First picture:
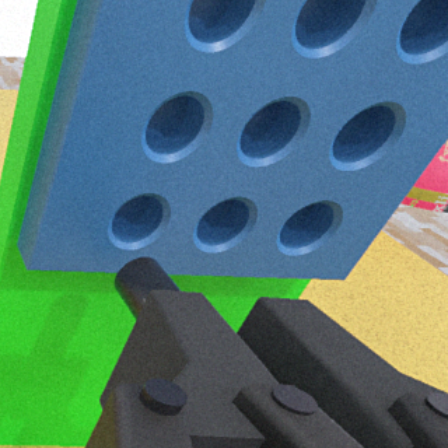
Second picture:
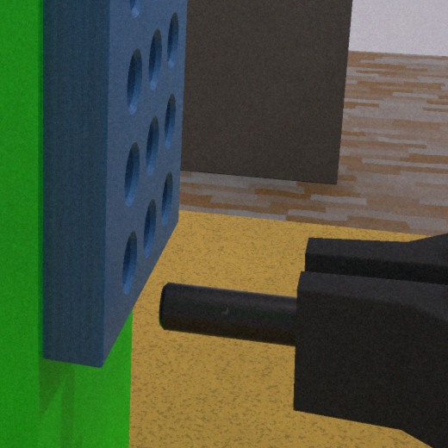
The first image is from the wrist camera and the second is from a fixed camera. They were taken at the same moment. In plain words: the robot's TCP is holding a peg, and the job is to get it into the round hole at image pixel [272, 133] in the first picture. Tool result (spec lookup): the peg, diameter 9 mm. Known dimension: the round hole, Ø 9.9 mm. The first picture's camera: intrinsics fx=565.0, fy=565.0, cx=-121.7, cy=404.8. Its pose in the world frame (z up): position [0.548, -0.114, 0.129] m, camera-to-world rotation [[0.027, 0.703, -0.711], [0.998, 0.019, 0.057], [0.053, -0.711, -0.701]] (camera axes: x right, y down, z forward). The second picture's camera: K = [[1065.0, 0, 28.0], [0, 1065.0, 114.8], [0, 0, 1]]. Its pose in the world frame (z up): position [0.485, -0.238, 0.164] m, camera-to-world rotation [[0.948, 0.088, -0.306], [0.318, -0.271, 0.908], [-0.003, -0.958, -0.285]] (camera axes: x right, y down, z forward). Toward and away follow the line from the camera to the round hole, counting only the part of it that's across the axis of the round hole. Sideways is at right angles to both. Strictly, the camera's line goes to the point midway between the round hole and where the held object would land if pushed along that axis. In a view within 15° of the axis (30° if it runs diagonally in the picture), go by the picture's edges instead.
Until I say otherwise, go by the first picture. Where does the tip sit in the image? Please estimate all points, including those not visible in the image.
[135, 274]

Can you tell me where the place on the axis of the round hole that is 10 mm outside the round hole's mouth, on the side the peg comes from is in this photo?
[304, 154]

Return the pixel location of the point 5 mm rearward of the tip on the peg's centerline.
[145, 288]

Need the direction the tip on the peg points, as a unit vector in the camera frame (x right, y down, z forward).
[-0.07, -0.70, 0.71]

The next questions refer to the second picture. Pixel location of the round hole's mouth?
[152, 145]

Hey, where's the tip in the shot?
[162, 305]

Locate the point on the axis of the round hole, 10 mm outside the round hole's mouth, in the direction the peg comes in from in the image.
[202, 150]

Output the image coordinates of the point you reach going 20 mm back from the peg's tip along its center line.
[270, 318]

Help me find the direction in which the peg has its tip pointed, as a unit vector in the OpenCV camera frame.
[-0.96, -0.07, 0.27]

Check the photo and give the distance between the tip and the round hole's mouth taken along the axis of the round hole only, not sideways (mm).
6 mm

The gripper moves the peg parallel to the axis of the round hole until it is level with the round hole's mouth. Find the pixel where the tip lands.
[128, 300]

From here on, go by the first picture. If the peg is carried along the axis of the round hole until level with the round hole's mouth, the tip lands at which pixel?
[124, 258]
